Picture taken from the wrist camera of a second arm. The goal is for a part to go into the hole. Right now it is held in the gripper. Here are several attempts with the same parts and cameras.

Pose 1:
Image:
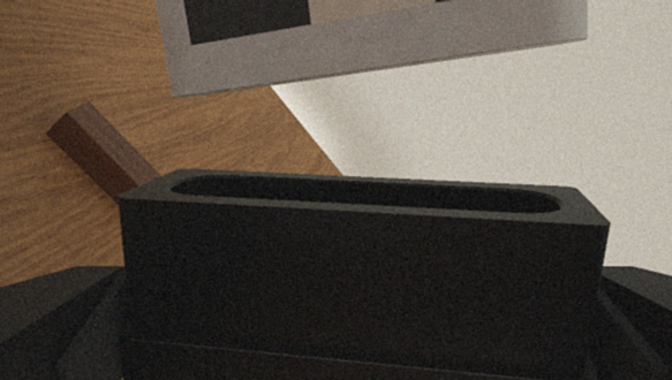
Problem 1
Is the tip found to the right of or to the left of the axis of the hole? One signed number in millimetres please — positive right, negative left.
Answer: 0.0
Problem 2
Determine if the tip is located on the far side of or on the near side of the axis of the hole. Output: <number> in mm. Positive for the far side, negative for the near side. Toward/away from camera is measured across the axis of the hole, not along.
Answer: -4.5
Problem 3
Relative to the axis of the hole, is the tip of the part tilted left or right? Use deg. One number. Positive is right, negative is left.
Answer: 8
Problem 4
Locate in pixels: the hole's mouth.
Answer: [357, 191]
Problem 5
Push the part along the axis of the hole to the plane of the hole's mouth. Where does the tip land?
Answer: [357, 199]

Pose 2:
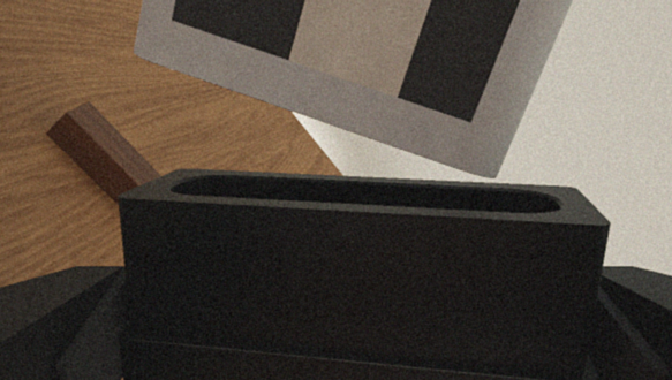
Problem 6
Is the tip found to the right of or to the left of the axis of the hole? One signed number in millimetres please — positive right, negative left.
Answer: -5.4
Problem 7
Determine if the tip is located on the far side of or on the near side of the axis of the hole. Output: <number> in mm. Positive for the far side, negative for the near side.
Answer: 0.1
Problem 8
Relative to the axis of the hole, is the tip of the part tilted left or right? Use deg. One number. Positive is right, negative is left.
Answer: -17
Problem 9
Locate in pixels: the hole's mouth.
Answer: [357, 191]
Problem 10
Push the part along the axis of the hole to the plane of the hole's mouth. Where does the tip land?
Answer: [313, 190]

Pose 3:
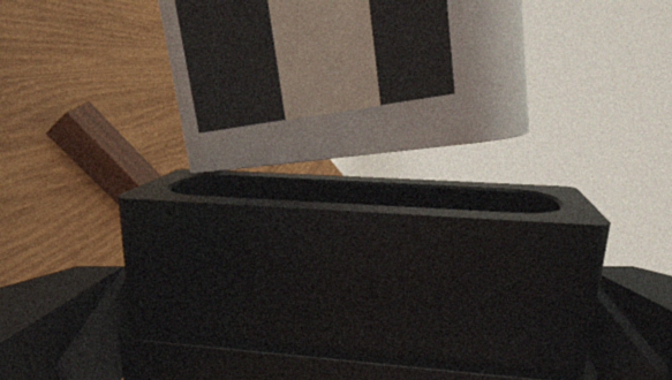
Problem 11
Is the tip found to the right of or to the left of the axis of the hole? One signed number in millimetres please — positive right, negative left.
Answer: -2.4
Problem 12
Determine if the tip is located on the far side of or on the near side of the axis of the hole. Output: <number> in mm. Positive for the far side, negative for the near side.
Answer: 1.2
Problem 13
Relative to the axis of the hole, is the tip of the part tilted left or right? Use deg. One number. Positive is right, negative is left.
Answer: 9
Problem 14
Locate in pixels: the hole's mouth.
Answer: [357, 191]
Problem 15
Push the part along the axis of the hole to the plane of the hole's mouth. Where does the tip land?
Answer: [337, 189]

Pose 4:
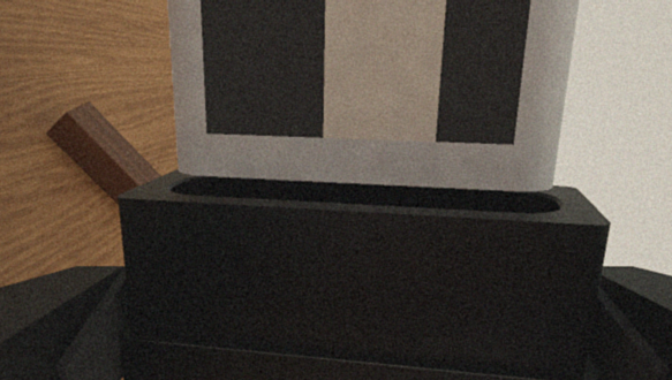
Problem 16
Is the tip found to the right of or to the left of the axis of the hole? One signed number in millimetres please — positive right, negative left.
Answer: 0.0
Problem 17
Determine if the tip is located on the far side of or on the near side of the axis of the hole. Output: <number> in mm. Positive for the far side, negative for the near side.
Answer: 0.0
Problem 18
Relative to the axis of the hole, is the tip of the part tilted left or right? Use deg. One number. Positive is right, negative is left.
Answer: 0
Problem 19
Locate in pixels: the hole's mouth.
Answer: [357, 191]
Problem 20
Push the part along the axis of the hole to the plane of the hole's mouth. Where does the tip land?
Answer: [357, 191]

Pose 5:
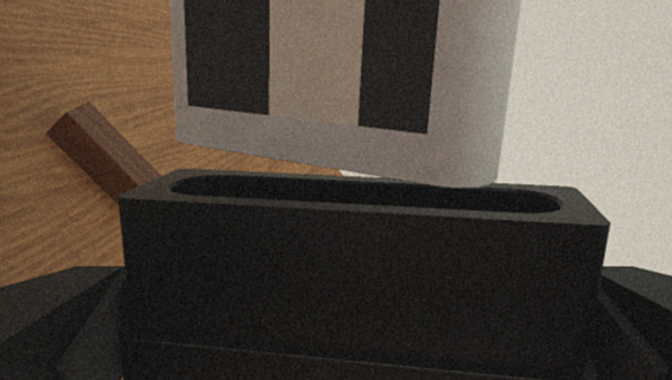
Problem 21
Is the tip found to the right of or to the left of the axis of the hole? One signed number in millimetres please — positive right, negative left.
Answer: -5.0
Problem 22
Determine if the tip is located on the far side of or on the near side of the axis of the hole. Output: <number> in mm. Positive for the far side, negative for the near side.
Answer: 2.0
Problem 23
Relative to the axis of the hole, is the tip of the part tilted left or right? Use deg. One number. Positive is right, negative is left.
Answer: -1
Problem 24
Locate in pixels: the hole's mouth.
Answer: [357, 191]
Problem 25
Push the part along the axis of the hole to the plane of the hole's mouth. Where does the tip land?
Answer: [317, 187]

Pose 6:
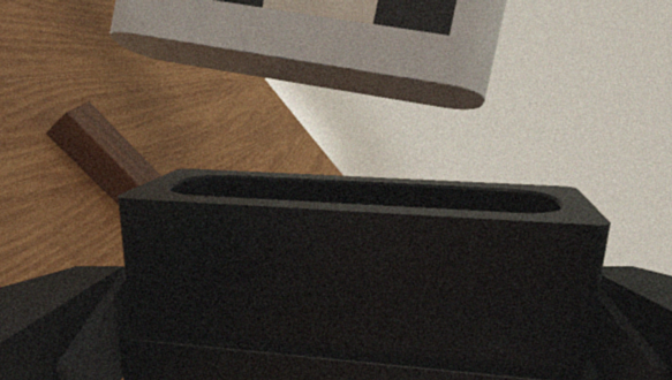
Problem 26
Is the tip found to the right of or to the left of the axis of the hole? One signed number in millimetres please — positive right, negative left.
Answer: -8.0
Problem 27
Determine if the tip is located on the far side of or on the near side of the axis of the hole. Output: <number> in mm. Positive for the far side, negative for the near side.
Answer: 1.7
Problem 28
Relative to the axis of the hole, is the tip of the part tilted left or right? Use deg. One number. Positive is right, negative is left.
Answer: -11
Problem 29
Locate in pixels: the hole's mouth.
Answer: [357, 191]
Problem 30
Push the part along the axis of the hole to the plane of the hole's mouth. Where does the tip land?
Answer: [292, 187]
